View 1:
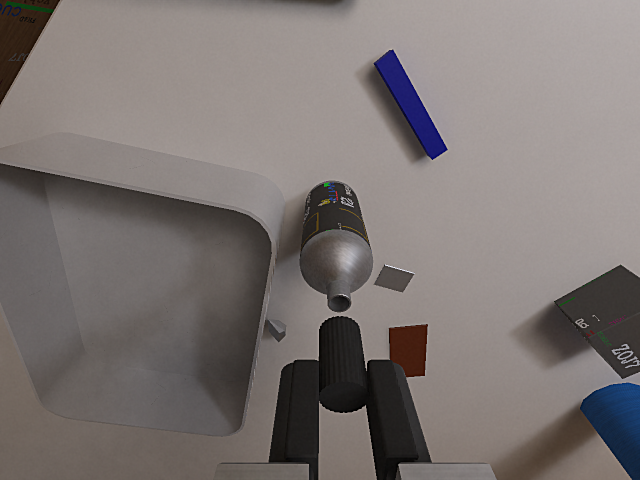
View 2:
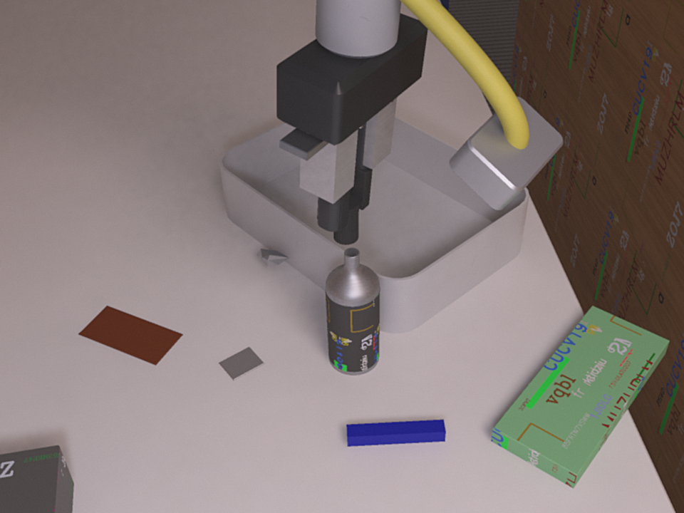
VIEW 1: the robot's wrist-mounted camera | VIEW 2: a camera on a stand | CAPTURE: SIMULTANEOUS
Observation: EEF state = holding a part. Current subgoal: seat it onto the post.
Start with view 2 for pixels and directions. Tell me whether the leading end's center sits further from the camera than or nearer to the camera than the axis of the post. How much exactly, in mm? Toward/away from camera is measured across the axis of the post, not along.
3.3 mm further
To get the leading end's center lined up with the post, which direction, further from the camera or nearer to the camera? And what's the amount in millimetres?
3.3 mm nearer
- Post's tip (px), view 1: [339, 303]
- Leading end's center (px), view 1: [339, 331]
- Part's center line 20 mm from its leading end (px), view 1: [342, 370]
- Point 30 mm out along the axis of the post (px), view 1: [343, 358]
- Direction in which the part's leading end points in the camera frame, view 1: [0.00, -0.49, 0.87]
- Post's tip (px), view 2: [351, 252]
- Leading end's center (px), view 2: [346, 236]
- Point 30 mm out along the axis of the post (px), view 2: [351, 219]
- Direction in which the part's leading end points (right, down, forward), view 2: [0.01, 0.75, 0.66]
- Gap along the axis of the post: 11.8 mm
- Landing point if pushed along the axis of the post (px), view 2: [346, 249]
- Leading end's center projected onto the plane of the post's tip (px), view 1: [338, 311]
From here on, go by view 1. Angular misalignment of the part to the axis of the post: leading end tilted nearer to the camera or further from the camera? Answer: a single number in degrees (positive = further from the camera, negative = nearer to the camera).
1
